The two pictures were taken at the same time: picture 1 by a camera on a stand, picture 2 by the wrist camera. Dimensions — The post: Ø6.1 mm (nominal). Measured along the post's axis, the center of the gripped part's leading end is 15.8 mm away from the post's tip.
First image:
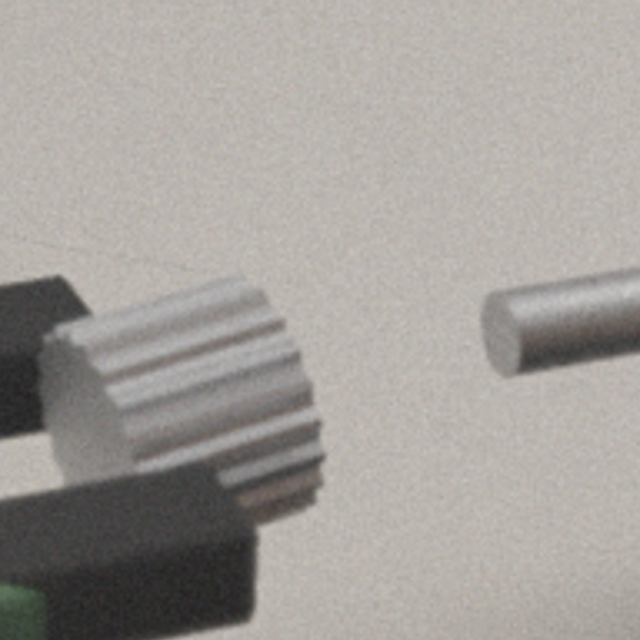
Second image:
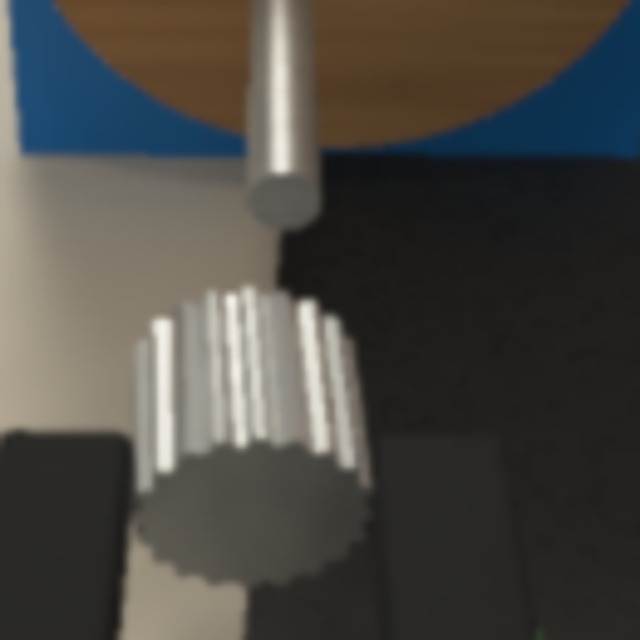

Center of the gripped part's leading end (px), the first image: (267, 393)
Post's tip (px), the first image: (499, 335)
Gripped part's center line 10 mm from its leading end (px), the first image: (135, 435)
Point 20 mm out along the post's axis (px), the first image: (231, 382)
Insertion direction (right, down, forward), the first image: [0.89, -0.18, 0.41]
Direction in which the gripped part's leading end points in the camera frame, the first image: [0.86, -0.30, 0.41]
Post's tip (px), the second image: (284, 201)
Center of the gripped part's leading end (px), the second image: (242, 366)
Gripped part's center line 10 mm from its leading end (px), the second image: (250, 476)
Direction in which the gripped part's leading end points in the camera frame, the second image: [-0.06, -0.60, 0.80]
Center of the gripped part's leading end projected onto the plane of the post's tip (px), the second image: (245, 233)
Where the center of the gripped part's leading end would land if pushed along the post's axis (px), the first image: (475, 356)
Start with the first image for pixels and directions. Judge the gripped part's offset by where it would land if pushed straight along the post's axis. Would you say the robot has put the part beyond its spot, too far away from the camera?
Yes
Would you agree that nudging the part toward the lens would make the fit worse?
No
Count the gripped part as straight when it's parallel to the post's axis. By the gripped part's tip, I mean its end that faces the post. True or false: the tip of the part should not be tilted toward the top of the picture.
True
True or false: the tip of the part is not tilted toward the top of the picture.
False
